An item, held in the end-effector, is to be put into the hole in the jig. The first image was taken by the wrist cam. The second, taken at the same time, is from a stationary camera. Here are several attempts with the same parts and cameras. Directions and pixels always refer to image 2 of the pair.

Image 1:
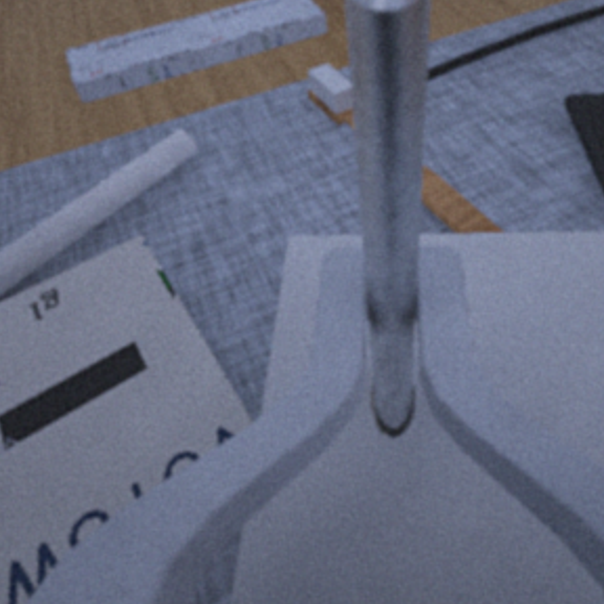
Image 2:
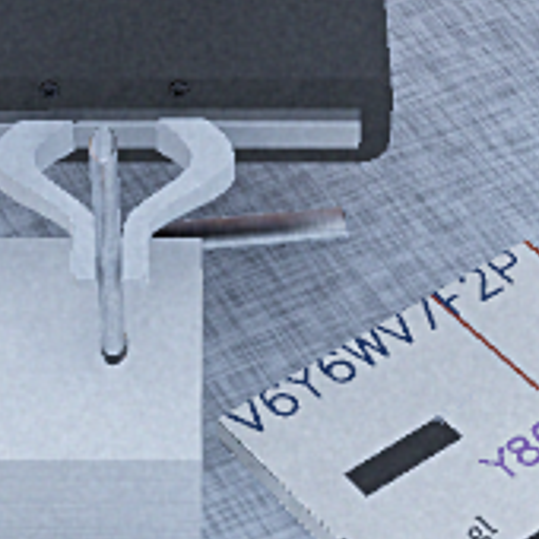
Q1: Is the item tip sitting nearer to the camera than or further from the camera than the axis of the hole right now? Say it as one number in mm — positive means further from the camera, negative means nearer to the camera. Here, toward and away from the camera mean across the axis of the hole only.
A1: 0.0
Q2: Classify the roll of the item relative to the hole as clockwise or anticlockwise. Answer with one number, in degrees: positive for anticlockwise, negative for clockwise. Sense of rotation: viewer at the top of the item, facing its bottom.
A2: 0
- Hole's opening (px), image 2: (113, 345)

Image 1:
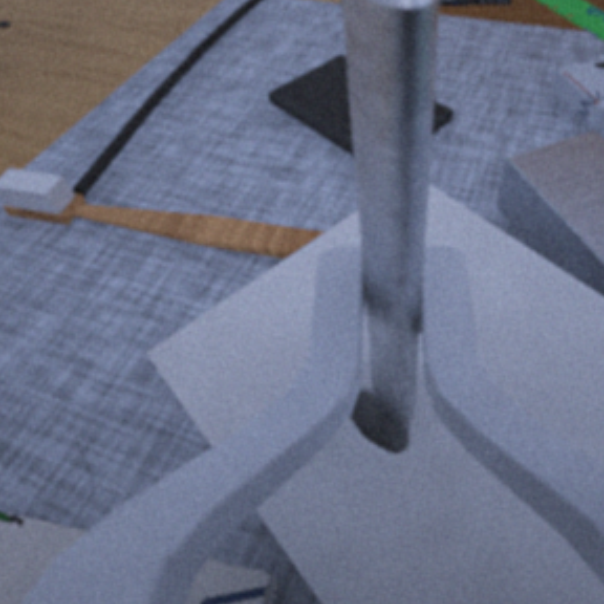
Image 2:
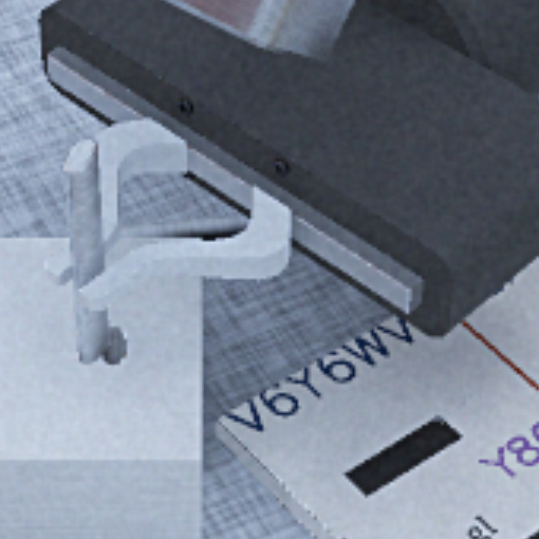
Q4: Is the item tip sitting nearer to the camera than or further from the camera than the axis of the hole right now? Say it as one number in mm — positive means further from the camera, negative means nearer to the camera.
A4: -1.1
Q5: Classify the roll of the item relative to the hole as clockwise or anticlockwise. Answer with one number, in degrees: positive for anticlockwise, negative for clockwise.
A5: -24
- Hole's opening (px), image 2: (113, 345)

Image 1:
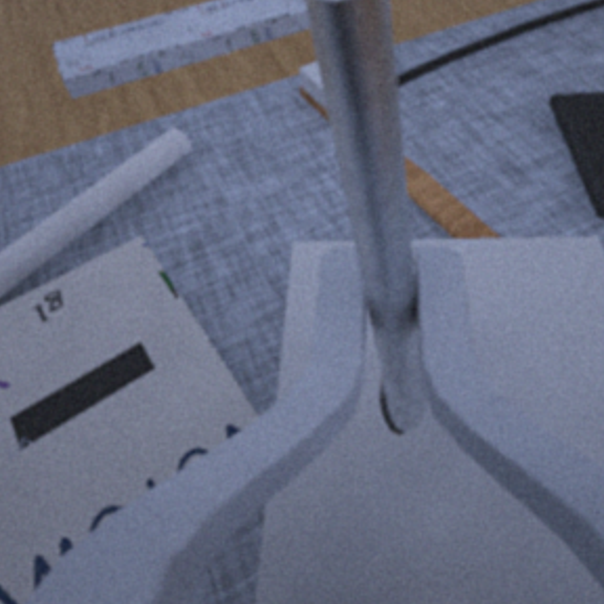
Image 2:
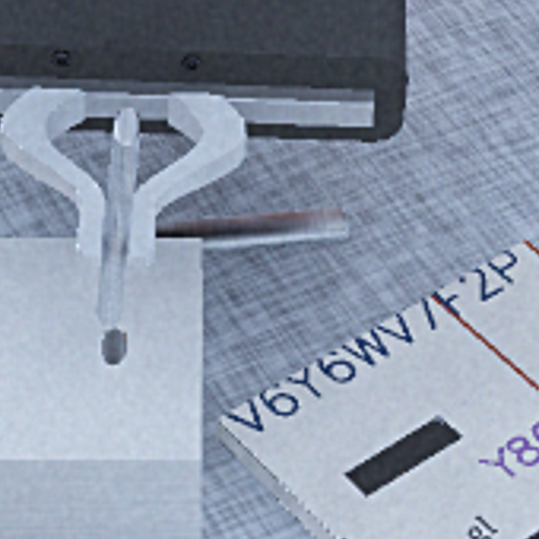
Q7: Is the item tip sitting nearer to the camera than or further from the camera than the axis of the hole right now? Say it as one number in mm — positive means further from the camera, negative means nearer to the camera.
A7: 3.8
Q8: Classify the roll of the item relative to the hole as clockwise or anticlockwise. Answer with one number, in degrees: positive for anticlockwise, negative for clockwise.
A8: -2
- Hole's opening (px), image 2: (113, 345)

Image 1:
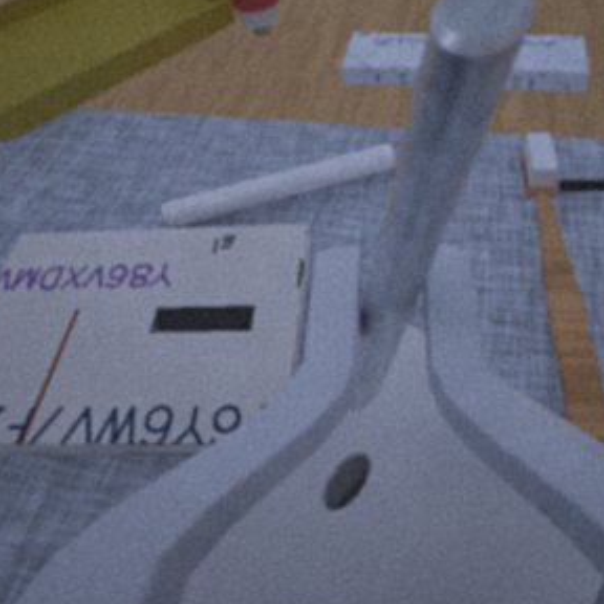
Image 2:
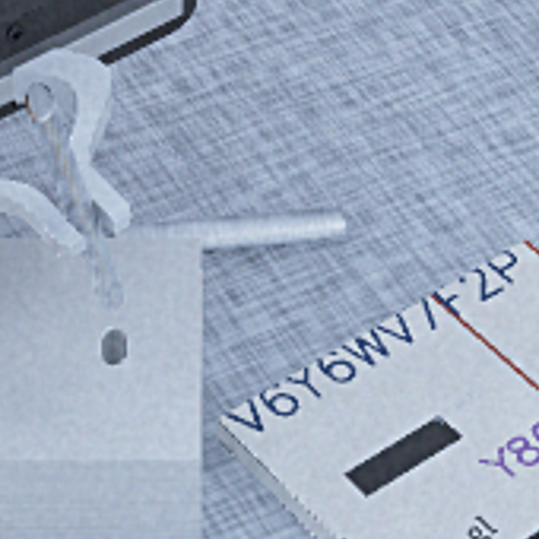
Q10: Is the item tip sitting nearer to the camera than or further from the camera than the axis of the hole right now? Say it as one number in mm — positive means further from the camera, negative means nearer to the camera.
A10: -10.3
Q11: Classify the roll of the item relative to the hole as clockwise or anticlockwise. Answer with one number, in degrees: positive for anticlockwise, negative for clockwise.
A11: 12
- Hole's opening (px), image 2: (113, 345)
